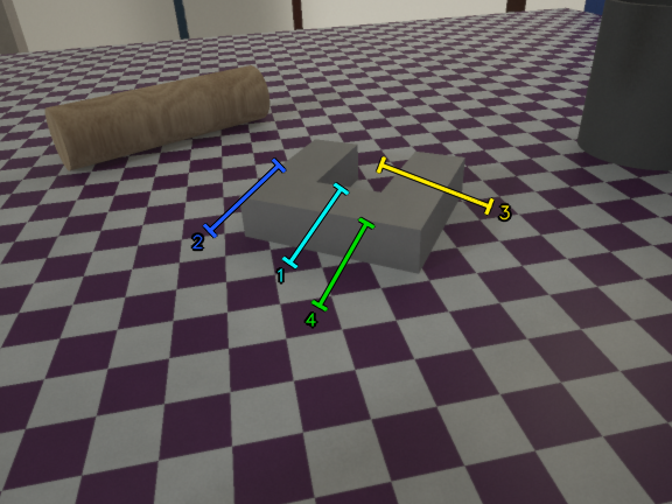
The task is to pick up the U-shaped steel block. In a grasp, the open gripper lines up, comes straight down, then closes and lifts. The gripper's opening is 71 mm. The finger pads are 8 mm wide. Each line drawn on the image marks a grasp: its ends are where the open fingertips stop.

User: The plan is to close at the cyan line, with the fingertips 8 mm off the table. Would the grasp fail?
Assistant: Yes.
